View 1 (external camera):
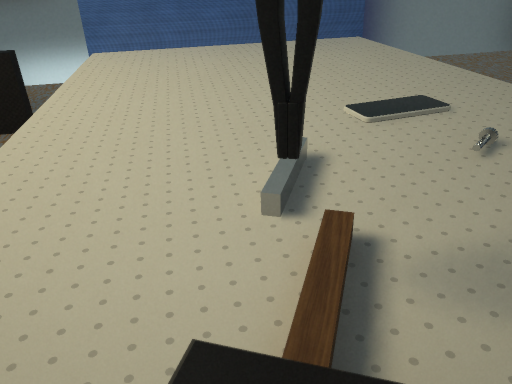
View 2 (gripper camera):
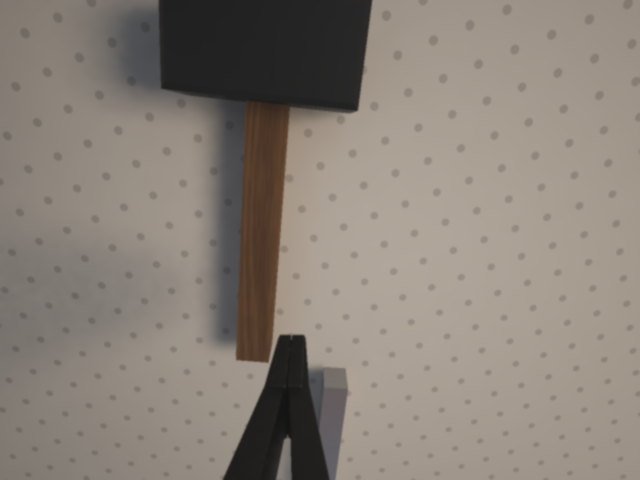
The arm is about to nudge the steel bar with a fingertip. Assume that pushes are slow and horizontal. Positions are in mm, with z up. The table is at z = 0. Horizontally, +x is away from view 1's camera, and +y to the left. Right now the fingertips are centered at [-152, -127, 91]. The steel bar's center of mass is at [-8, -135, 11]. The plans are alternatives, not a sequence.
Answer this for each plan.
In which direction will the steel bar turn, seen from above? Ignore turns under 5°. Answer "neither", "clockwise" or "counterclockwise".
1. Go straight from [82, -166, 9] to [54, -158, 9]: neither
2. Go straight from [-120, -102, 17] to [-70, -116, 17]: neither
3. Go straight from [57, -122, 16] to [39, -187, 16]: clockwise
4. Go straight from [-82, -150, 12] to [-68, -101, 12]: clockwise
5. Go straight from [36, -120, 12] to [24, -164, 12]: clockwise
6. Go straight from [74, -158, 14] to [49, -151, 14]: neither
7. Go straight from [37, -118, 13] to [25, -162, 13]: clockwise
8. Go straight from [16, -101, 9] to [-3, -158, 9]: clockwise
